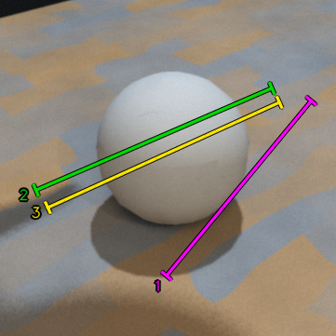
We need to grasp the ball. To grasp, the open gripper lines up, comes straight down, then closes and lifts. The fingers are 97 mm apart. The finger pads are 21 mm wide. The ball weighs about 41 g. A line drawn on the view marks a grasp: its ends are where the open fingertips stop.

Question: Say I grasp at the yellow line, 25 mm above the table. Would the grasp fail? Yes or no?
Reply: No
